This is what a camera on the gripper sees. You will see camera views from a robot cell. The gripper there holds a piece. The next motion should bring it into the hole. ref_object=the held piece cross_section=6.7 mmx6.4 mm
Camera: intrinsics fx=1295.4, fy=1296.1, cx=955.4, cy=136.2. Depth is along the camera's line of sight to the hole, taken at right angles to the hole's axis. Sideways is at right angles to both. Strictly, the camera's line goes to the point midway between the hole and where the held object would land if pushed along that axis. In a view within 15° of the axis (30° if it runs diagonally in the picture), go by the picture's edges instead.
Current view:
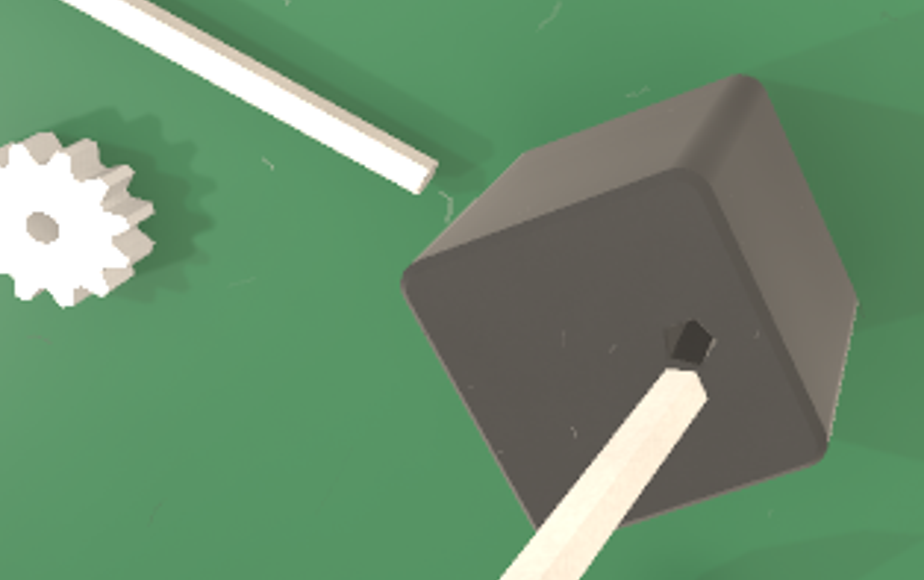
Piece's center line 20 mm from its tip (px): [616, 478]
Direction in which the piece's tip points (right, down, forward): [0.21, -0.36, 0.91]
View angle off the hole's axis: 30 deg
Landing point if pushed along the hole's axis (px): [701, 348]

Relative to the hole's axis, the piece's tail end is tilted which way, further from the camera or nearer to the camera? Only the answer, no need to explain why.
Further

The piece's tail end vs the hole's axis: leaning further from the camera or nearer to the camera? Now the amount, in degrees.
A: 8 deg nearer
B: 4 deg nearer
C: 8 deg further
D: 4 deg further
C

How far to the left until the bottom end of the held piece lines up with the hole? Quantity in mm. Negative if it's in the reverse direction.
+2

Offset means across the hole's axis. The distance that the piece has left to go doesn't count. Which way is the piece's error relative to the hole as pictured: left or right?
Right

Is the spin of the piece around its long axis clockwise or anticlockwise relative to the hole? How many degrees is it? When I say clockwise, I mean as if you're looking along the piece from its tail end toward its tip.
20 deg clockwise

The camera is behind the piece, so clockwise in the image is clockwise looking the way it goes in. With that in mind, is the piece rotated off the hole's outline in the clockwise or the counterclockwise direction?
It's rotated off in the clockwise direction.

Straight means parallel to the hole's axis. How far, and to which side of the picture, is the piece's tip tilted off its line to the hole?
9° to the right
